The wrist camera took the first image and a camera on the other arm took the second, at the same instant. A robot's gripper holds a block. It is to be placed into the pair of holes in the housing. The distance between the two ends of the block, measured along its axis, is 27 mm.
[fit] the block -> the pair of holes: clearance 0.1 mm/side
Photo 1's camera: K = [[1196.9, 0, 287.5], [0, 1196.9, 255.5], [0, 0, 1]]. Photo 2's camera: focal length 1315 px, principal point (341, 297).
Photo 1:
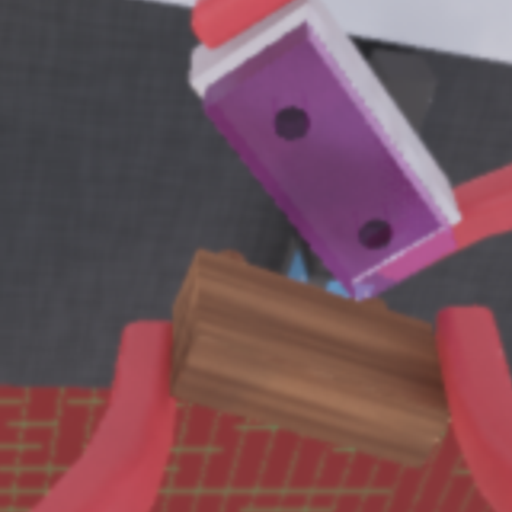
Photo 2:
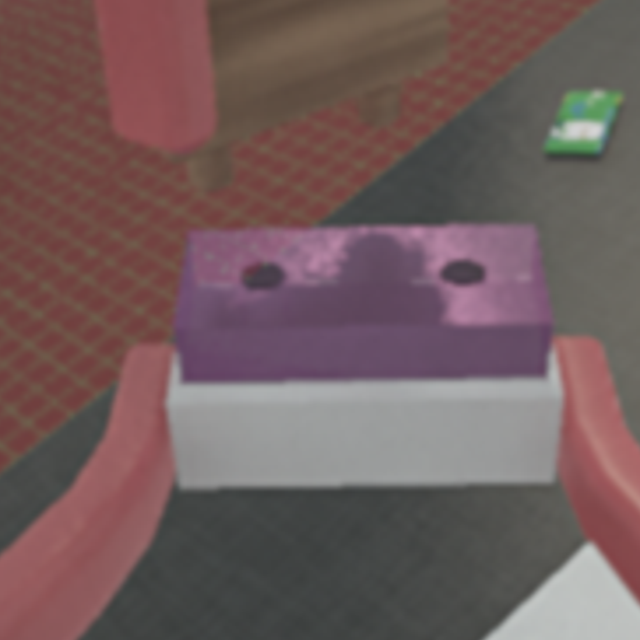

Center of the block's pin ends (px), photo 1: (300, 286)
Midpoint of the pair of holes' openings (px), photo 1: (334, 180)
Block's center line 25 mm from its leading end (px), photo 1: (313, 394)
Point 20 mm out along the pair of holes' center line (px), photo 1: (345, 248)
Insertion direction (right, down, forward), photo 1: [-0.04, -0.50, 0.87]
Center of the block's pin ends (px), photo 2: (298, 149)
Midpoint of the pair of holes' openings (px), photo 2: (362, 274)
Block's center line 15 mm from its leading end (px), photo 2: (287, 30)
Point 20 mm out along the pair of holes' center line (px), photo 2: (359, 118)
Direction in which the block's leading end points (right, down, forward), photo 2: [0.06, 0.78, 0.62]
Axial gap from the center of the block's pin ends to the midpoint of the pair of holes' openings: 9.3 mm
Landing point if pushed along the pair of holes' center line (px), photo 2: (302, 217)
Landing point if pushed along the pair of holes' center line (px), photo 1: (297, 254)
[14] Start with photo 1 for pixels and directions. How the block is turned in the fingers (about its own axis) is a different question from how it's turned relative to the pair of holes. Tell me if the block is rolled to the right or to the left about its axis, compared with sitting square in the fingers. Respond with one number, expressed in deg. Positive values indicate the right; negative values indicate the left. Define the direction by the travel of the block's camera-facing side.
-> 26
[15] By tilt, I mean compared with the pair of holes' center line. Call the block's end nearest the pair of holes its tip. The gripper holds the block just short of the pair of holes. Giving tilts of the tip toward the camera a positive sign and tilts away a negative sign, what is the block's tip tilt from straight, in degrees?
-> +2°
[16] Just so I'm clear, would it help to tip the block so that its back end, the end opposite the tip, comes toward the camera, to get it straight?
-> Yes
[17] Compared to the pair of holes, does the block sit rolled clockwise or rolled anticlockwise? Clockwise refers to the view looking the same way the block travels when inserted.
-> Anticlockwise
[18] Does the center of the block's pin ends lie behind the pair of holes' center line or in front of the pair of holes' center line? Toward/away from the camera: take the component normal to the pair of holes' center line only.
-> Behind
